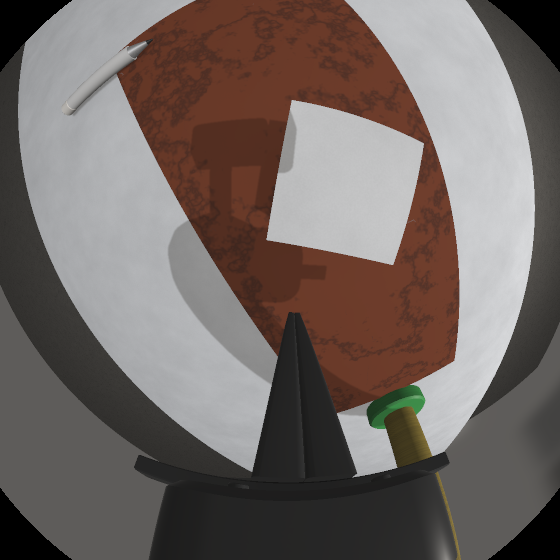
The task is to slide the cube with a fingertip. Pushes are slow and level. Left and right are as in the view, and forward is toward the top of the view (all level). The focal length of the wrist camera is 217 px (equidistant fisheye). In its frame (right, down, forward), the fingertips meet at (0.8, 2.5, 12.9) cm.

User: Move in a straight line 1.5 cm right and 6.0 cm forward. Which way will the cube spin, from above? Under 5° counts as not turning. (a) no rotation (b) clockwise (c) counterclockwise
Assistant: a

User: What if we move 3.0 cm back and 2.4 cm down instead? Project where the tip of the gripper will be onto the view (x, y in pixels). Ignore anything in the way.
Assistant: (290, 333)

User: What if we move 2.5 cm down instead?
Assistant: (291, 299)
